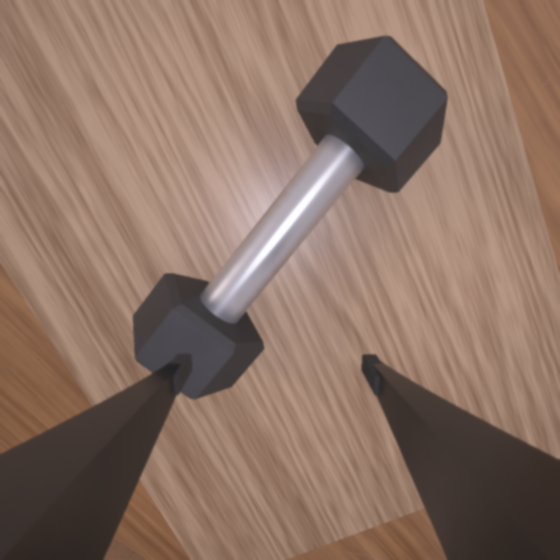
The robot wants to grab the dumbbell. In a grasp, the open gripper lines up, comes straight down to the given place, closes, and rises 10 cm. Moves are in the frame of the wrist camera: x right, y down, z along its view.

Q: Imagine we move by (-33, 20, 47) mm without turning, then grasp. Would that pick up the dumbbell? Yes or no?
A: No

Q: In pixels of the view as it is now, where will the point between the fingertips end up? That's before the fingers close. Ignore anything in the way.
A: (220, 375)

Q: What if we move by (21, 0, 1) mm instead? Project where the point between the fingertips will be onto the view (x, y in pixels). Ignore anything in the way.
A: (327, 361)

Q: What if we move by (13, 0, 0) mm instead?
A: (307, 362)
